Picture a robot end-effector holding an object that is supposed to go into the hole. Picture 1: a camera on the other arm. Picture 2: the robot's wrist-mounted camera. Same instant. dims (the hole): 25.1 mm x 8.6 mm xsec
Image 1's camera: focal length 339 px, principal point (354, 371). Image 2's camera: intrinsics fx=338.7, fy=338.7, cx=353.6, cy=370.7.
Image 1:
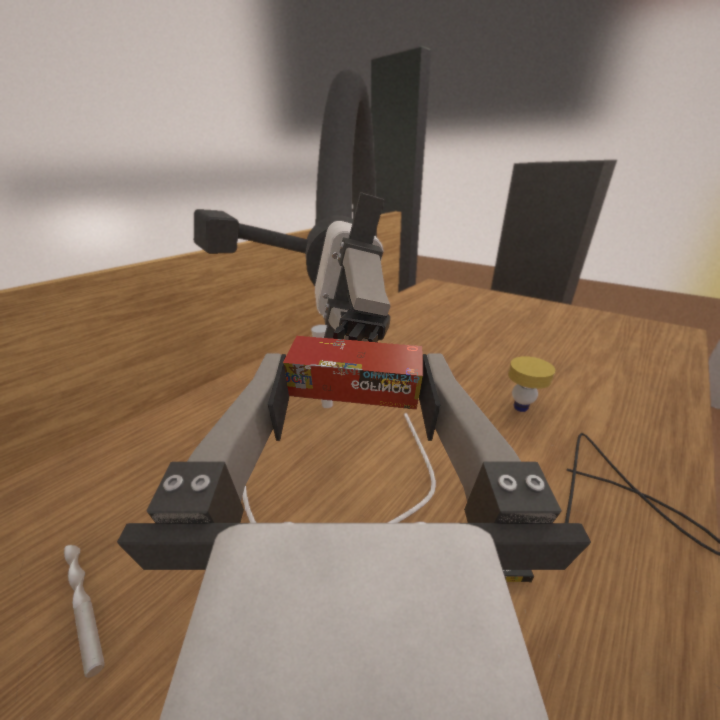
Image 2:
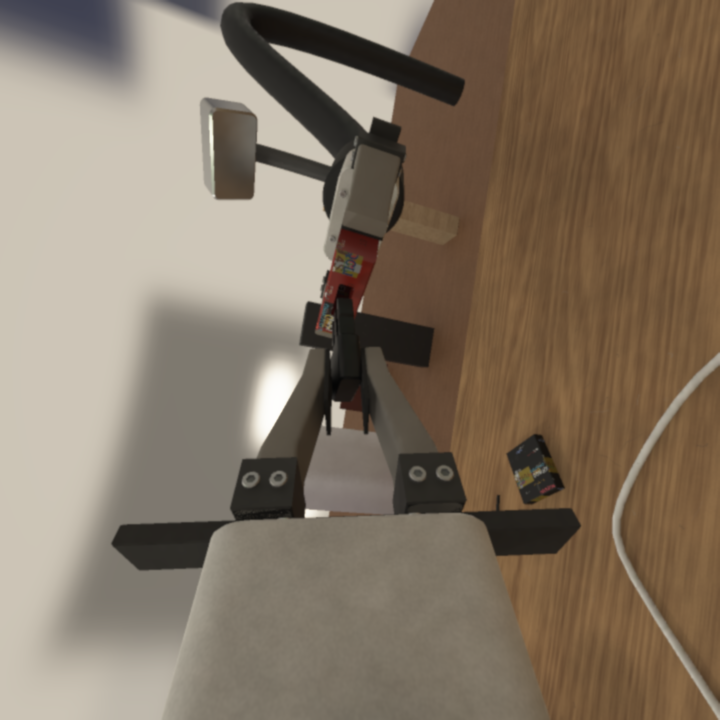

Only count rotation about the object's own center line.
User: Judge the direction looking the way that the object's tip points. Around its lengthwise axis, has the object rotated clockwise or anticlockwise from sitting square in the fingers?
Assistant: Clockwise
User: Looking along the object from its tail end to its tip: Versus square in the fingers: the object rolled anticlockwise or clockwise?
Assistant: Clockwise
